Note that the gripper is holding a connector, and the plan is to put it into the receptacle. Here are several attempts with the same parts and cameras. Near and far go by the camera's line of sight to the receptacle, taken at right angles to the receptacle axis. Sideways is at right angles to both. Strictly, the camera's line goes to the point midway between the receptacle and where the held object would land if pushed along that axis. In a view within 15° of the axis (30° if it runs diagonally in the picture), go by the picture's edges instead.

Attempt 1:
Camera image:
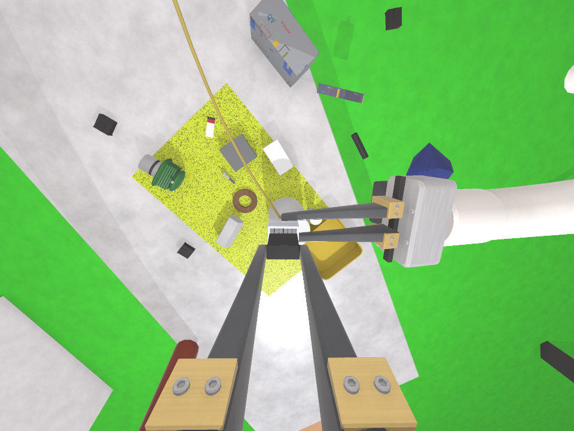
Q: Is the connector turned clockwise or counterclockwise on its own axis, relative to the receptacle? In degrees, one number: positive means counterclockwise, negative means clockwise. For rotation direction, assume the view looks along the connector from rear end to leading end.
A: 0

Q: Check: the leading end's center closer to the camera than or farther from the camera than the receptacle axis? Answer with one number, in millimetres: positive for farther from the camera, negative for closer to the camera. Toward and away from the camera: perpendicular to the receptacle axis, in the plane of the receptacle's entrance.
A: 0
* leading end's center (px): [283, 239]
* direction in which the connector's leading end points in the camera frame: [-0.01, -0.29, 0.96]

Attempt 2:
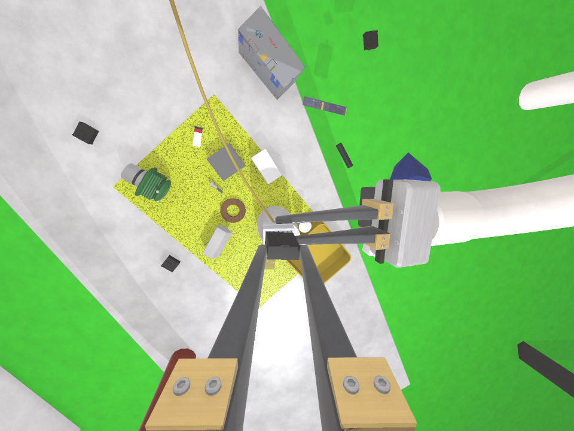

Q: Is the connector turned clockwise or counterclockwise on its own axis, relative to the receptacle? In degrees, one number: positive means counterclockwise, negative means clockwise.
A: -6

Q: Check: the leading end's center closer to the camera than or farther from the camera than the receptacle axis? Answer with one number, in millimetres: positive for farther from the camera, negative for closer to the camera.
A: -2
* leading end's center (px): [279, 237]
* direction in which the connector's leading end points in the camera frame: [-0.19, -0.35, 0.92]

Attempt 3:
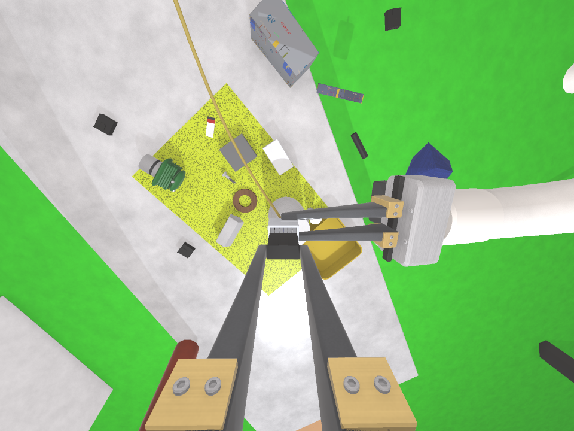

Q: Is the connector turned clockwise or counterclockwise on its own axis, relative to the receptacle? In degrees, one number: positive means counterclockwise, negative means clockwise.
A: 0

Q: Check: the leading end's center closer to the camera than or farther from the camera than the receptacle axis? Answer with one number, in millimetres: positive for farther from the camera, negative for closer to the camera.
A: 0
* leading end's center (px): [283, 239]
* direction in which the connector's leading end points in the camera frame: [-0.01, -0.29, 0.96]

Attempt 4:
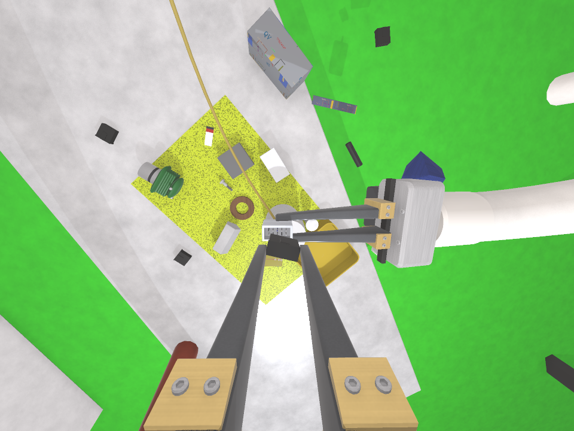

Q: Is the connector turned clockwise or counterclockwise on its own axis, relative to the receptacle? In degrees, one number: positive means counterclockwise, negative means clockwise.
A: -14

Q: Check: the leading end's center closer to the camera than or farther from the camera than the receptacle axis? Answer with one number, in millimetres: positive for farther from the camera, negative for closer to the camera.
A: 3
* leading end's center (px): [282, 242]
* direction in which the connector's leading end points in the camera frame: [-0.03, -0.14, 0.99]

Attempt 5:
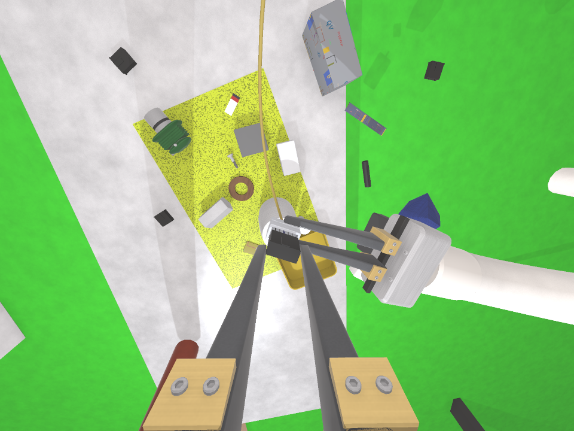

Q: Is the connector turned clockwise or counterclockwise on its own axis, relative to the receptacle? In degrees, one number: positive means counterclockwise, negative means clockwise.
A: 0

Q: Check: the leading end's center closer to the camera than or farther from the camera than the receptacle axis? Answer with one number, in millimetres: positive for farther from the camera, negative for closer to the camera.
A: 0
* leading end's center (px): [283, 239]
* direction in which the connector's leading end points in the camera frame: [-0.01, -0.29, 0.96]

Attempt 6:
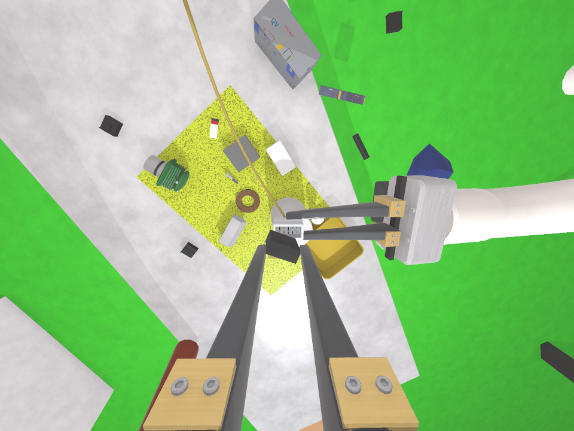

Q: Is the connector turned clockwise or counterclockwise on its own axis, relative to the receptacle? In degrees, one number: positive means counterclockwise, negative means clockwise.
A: -23

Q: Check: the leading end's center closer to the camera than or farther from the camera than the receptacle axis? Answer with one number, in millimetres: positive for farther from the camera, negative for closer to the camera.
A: 0
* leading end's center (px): [280, 239]
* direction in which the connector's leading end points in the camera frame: [-0.12, -0.27, 0.95]

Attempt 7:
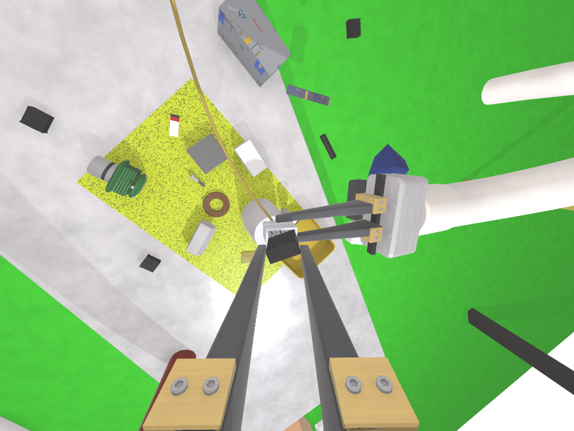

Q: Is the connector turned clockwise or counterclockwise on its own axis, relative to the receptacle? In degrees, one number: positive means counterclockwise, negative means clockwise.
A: 21

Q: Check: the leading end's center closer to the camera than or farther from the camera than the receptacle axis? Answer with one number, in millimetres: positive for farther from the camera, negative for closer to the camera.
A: 0
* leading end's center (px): [283, 239]
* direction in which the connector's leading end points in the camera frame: [-0.01, -0.29, 0.96]
